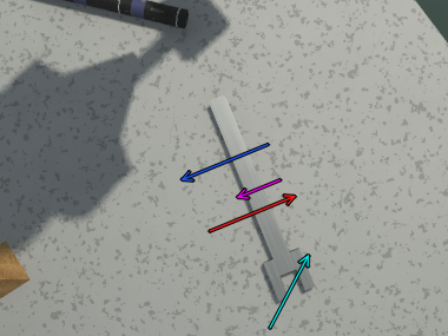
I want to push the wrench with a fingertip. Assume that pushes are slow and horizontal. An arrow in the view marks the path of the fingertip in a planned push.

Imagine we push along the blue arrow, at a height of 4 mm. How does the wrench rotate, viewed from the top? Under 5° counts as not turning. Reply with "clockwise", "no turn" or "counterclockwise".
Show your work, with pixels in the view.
The push goes from (268, 144) to (182, 179).
In the view, it goes mostly left.
The center of mass is at (260, 204).
The push's line passes above the center of mass.
Pushing left, above the center of mass, turns it counterclockwise.
Answer: counterclockwise
